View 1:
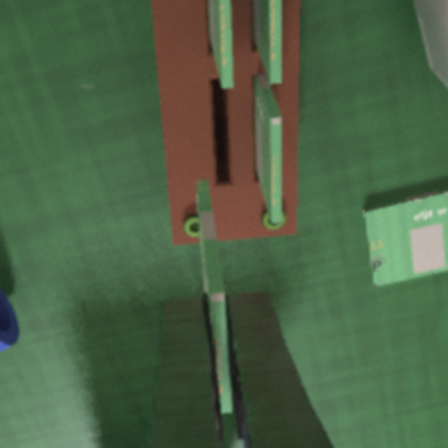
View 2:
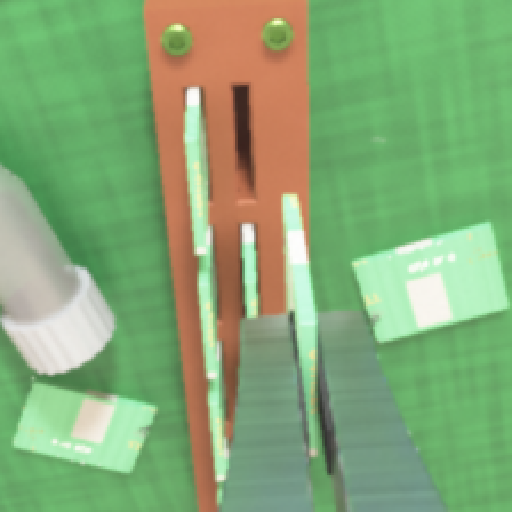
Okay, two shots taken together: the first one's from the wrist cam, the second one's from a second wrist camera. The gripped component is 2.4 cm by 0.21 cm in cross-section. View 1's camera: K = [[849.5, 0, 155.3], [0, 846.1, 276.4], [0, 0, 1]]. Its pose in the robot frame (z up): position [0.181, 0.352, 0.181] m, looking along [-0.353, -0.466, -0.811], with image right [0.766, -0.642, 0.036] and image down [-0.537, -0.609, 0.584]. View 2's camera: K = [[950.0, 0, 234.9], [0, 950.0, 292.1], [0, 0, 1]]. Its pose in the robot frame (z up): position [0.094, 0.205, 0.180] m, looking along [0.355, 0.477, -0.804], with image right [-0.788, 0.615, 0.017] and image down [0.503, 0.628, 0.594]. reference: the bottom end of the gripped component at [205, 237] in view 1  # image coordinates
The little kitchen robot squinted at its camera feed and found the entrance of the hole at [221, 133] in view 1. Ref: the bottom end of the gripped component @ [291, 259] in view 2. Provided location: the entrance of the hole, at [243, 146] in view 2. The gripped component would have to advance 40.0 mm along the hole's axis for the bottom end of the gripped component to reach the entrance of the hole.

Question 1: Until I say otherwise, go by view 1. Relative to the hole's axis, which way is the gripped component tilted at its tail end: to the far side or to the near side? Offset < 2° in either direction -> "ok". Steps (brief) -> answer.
Leading end at [205, 237]
30 mm back along its center line: [220, 347]
If it were straight, that would be at [222, 346]
The difference has a component of 0.7 px to the far side
At about 5.05 px/mm, that's 0.7 / 5.05 = 0.1 mm
Its tail end leans asin(0.1 / 30) = 0° that way
=> ok

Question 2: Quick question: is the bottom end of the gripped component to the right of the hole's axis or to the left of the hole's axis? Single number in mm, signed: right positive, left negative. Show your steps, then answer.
Leading end at [205, 237], hole at [221, 133]
Gap along the axis ≈ 40.0 mm
Pushed straight in, it lands at [190, 137]
Its miss has a component of 31.6 px left
Scale that way ≈ 4.64 px/mm
Offset = 31.6 / 4.64 = 6.8 mm
=> -6.8
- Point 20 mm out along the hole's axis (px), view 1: [231, 178]
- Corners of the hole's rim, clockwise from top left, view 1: [211, 79], [226, 78], [230, 182], [217, 184]
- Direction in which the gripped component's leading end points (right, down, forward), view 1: [-0.03, -0.59, 0.81]
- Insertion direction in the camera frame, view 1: [-0.04, -0.58, 0.81]
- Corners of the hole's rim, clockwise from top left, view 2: [232, 86], [248, 85], [254, 200], [238, 201]
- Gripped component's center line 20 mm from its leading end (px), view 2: [302, 337]
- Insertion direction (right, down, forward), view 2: [-0.02, -0.59, 0.80]
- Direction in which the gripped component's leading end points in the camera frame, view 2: [-0.03, -0.59, 0.81]
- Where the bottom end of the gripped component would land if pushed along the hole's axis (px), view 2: [278, 143]
